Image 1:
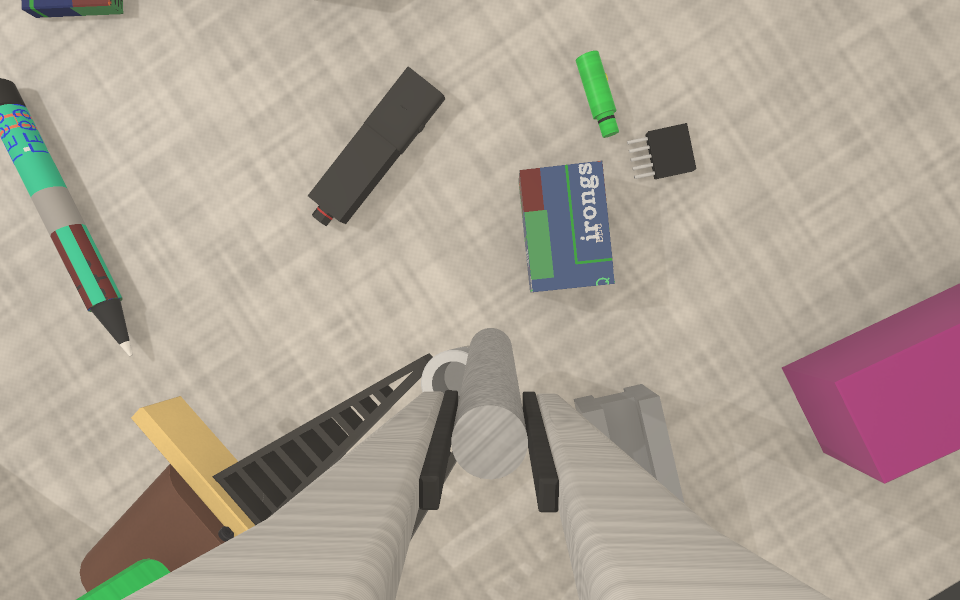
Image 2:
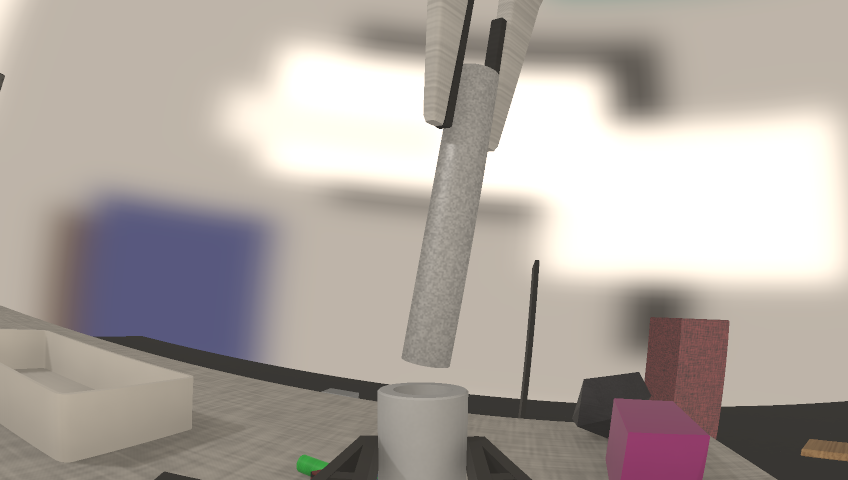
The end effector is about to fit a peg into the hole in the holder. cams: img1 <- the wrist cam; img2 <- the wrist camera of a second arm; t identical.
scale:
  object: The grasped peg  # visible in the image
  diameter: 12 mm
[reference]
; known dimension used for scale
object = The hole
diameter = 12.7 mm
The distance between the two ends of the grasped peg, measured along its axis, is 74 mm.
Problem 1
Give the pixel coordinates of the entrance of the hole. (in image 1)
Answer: (453, 383)
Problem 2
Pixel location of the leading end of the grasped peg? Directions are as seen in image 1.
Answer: (490, 348)
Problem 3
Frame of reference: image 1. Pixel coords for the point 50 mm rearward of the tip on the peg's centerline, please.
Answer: (490, 398)
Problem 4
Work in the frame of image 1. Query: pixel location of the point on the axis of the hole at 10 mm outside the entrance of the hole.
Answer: (448, 386)
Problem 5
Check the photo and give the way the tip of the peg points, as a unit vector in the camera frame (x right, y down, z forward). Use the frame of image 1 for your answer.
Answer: [0.02, -0.11, 0.99]
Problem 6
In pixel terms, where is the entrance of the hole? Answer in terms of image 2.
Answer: (422, 389)
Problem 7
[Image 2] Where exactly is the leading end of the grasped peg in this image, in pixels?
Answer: (425, 361)
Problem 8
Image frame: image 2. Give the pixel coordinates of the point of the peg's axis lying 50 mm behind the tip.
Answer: (461, 161)
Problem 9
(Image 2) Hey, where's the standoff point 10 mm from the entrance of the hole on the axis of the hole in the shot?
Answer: (423, 343)
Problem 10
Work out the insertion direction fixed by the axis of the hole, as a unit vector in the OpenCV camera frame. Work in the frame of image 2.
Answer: [-0.01, 0.99, -0.13]
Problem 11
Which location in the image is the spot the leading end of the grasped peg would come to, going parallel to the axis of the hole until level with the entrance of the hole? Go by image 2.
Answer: (425, 378)
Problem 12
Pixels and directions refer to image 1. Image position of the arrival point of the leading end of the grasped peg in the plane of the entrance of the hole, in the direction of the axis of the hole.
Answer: (492, 348)
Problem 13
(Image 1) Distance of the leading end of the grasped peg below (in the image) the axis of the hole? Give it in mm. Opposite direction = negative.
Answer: -10.1
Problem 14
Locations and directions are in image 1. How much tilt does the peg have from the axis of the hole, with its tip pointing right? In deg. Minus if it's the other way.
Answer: -5
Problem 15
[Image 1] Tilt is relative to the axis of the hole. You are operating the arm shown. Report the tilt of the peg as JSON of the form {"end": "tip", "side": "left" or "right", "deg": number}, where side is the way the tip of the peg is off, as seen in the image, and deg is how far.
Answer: {"end": "tip", "side": "left", "deg": 5}
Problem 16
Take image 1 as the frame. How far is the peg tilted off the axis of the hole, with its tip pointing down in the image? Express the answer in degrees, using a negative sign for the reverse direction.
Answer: -9
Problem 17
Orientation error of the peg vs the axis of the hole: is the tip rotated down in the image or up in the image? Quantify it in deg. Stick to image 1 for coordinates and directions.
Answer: up, 9 deg
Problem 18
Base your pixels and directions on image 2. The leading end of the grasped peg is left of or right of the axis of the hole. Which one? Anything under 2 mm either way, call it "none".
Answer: none
